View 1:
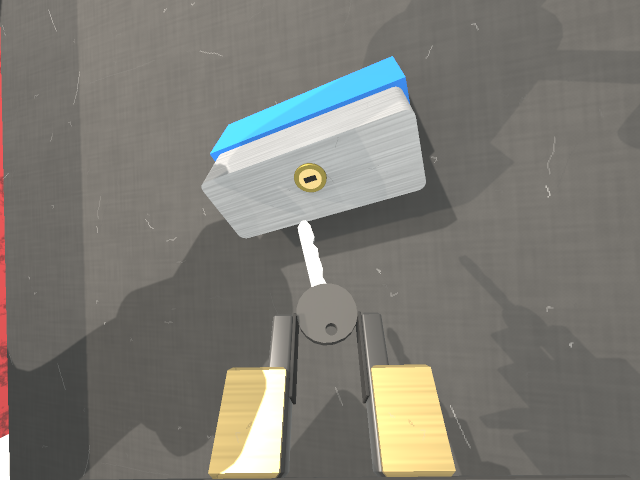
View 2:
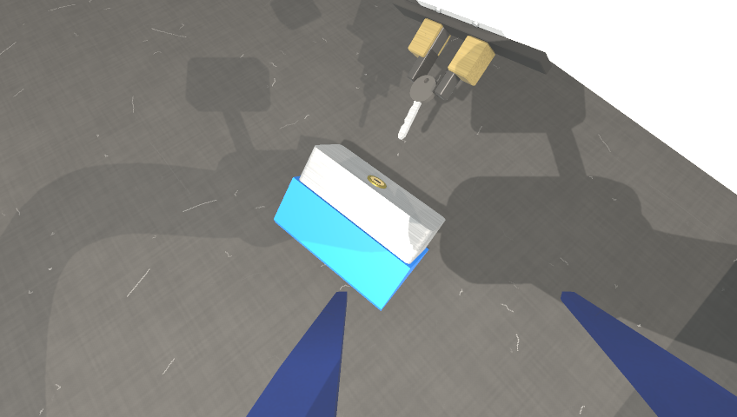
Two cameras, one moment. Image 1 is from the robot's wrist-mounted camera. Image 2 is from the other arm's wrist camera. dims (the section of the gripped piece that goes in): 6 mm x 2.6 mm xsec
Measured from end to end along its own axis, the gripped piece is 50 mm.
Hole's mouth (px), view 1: (310, 179)
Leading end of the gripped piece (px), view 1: (303, 222)
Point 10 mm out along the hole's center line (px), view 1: (309, 190)
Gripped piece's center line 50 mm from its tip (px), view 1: (334, 342)
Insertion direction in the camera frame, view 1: [0.03, -0.70, 0.71]
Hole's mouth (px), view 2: (377, 181)
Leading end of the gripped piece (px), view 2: (399, 138)
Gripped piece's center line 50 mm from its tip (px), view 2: (429, 76)
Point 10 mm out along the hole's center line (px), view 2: (383, 170)
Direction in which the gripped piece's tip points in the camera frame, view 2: [-0.44, 0.90, 0.06]
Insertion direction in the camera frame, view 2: [-0.47, 0.79, 0.39]
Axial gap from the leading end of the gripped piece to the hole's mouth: 38.0 mm
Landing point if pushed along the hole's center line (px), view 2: (375, 181)
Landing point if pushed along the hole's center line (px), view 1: (309, 173)
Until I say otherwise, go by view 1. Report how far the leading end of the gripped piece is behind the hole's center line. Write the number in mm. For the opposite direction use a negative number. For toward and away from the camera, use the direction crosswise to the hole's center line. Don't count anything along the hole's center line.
-3.0
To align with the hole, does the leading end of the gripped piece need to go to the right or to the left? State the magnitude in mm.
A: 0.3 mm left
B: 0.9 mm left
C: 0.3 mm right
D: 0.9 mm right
D
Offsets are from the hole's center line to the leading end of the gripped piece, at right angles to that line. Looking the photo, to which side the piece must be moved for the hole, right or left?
Right
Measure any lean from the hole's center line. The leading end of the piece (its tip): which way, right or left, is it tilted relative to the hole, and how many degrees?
Left, 17°
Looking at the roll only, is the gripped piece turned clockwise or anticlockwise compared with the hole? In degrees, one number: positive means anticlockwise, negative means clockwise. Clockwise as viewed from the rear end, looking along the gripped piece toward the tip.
-20
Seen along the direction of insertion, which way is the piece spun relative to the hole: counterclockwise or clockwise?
It's spun clockwise.
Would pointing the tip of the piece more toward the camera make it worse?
Yes
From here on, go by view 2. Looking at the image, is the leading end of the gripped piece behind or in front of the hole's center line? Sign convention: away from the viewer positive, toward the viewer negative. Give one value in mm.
-2.8
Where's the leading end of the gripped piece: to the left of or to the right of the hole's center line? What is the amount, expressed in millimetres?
Left, 1.5 mm
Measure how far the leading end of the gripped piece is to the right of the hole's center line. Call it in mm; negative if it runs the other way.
-1.5
